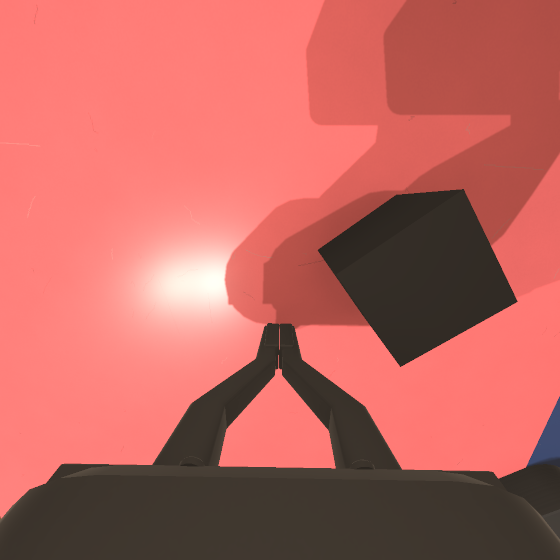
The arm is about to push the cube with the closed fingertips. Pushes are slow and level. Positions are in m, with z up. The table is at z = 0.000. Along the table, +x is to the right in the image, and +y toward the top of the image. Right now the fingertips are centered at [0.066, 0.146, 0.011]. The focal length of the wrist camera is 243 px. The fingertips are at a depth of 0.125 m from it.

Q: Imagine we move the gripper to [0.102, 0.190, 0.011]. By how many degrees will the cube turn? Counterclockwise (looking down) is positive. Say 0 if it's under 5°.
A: -18

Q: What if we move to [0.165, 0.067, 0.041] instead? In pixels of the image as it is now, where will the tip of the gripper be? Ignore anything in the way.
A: [481, 509]

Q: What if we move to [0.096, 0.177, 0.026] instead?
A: [351, 285]

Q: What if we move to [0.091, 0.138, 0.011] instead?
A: [326, 348]

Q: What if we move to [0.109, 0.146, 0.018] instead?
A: [367, 341]

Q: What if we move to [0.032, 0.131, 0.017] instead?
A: [212, 365]
